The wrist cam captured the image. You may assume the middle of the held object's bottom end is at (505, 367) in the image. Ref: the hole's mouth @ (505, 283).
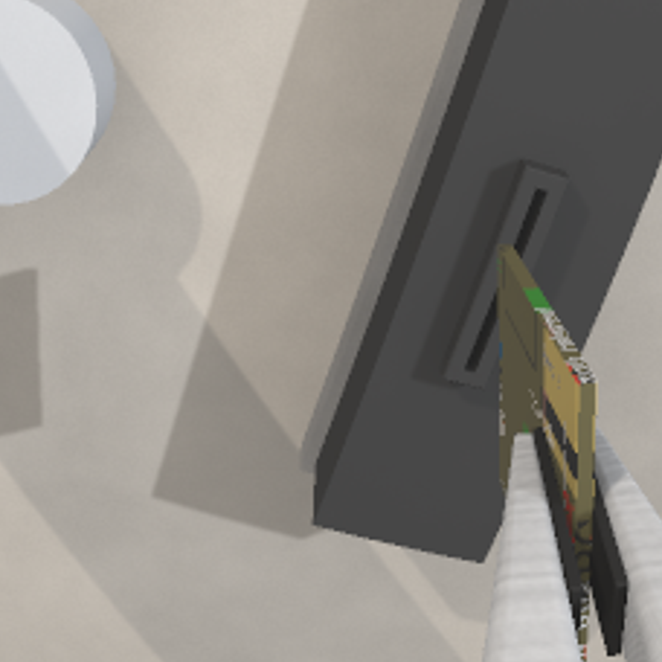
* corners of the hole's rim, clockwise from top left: (536, 187), (548, 191), (475, 373), (463, 370)
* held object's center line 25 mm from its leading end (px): (536, 438)
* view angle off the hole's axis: 25°
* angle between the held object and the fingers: 8°
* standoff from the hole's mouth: 41.7 mm
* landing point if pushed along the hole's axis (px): (474, 262)
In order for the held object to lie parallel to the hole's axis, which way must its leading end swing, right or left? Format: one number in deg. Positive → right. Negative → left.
3
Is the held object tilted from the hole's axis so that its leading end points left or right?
left
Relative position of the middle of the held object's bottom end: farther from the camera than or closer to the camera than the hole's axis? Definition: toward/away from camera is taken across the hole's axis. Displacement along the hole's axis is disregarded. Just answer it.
closer
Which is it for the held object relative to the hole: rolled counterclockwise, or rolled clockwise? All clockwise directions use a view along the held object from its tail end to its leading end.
counterclockwise
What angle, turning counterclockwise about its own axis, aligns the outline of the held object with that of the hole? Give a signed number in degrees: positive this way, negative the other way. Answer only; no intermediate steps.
-20
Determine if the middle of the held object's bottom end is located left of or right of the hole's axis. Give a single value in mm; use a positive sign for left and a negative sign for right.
4.3
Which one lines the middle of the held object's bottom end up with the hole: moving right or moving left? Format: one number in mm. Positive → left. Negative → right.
-4.3
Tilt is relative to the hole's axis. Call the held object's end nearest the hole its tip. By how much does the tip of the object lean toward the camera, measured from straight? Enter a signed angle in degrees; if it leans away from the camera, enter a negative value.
-6°
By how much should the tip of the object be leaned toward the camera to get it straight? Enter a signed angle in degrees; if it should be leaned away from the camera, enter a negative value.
6°
